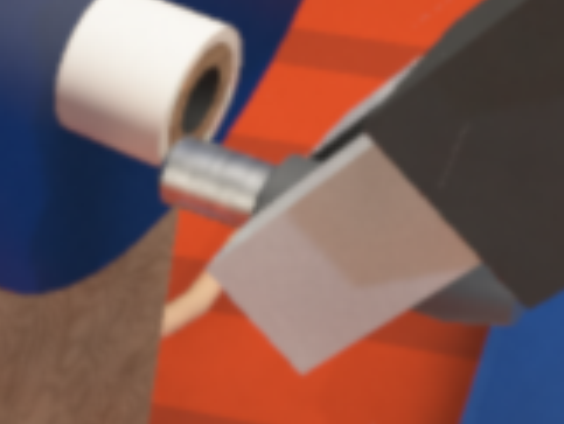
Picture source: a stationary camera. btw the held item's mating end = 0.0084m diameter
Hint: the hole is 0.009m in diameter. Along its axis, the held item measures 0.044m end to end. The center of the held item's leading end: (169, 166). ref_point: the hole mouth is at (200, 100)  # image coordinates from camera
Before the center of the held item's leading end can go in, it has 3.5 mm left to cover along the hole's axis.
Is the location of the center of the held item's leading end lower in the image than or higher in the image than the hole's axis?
Lower

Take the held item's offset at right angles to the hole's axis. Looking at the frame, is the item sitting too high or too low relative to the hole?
Too low

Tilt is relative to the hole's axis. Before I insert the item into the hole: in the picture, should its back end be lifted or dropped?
Dropped

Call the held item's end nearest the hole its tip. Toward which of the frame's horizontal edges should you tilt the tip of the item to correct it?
Toward the top edge

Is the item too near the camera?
Yes

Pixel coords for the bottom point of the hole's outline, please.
(185, 134)

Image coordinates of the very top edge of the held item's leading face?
(178, 142)

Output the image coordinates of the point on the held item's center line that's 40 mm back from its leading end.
(494, 280)

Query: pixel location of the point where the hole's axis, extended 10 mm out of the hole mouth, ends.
(272, 129)

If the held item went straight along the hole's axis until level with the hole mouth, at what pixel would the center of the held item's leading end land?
(144, 155)

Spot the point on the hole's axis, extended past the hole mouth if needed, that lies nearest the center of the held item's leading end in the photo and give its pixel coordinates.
(225, 110)

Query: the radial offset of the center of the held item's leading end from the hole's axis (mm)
12.7 mm
